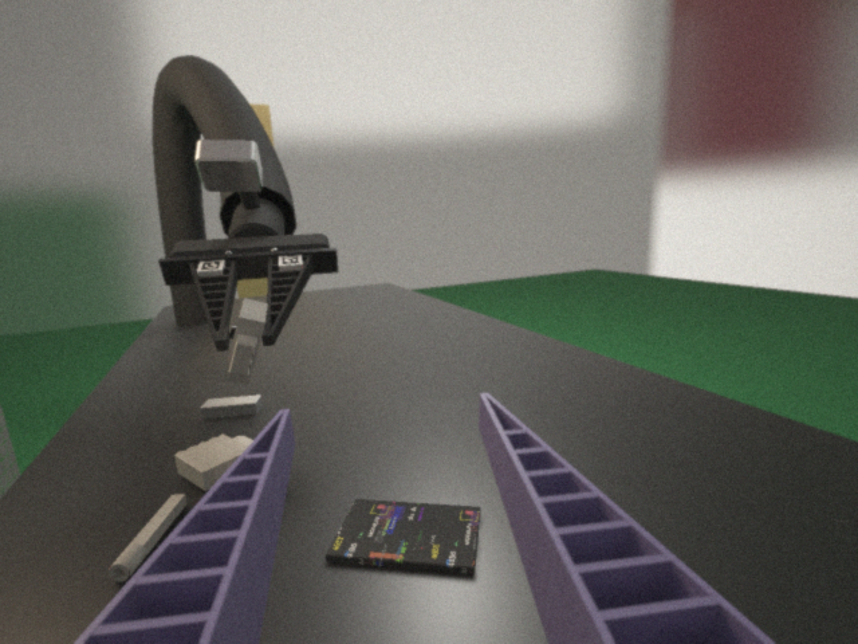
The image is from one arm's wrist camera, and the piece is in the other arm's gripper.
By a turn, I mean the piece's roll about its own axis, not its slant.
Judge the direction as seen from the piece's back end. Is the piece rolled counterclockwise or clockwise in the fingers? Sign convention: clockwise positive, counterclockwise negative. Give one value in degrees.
-21
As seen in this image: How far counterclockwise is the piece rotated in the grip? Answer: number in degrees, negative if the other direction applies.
-21
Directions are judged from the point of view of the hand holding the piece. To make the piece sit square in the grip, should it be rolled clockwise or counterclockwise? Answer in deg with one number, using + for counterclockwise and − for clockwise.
-21
